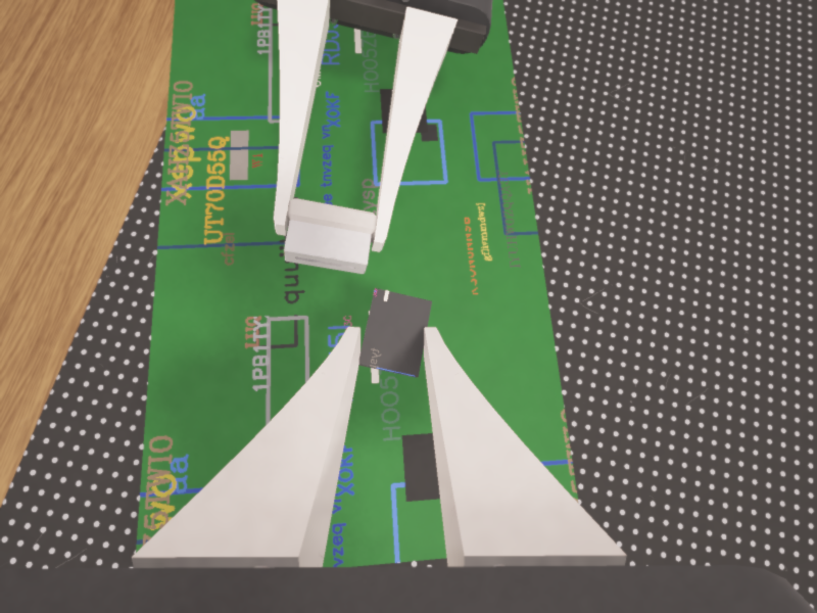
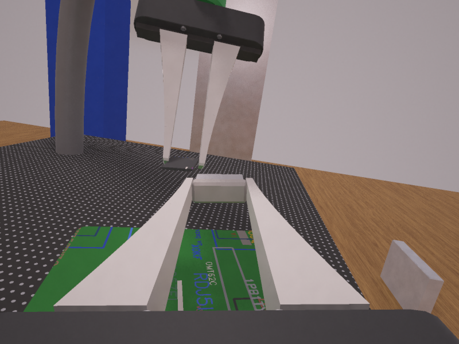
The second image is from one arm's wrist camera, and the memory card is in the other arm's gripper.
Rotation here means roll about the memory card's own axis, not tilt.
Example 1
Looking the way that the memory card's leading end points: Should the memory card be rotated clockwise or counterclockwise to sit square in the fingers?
counterclockwise
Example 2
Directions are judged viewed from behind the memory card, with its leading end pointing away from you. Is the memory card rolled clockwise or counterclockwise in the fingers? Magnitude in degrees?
8 deg clockwise
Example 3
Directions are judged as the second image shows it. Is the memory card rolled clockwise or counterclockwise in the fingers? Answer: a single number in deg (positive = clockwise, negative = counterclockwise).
-8
